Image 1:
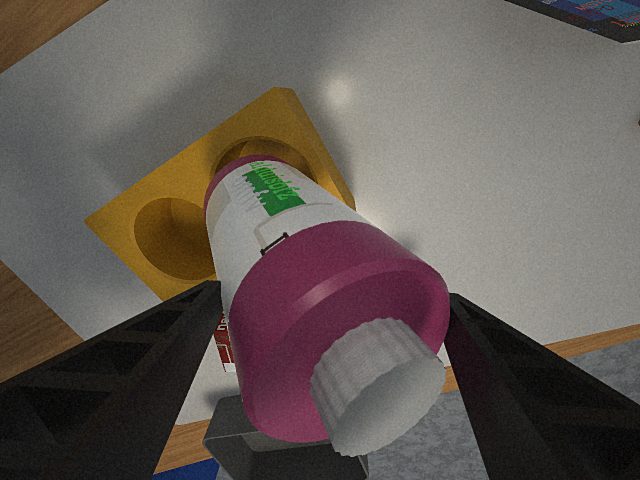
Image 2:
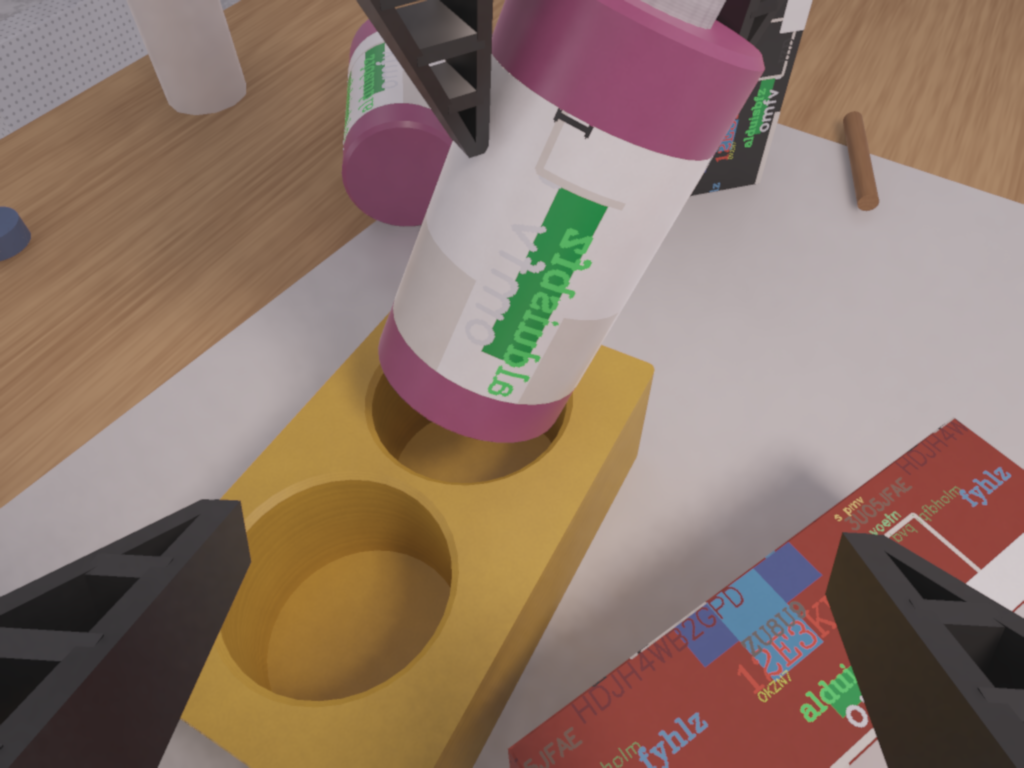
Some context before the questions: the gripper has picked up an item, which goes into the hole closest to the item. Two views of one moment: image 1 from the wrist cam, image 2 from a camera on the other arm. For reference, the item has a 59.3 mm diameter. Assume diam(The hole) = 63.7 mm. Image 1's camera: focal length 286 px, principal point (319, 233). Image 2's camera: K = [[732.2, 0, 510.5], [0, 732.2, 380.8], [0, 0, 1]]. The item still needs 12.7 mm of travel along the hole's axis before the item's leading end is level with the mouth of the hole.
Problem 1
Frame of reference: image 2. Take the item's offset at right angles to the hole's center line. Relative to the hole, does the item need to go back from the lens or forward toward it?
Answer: Back from the lens, 2.8 mm.

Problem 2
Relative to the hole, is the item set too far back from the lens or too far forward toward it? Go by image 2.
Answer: Too far forward toward the lens, 2.8 mm.

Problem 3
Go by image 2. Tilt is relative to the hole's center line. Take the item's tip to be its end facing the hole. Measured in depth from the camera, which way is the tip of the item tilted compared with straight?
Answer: Toward the camera

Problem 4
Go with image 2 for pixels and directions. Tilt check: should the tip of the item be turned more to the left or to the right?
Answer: right

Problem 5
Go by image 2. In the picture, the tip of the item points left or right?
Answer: left

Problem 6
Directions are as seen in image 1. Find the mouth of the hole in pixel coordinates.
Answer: (264, 194)

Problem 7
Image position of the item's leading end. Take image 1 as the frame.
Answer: (258, 206)

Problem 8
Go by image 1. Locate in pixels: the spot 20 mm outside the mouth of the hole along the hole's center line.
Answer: (255, 205)

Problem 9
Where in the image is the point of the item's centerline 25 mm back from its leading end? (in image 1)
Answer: (270, 223)

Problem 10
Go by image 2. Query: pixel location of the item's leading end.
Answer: (469, 376)

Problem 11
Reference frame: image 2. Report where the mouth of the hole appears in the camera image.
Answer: (469, 395)

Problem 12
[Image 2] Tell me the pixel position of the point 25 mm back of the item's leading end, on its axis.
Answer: (500, 313)

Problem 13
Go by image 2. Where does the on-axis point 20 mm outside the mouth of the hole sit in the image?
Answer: (464, 354)

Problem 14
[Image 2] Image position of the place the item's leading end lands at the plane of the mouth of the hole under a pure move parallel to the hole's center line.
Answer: (472, 401)

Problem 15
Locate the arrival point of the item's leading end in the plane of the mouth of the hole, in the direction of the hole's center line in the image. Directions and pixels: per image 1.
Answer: (263, 198)
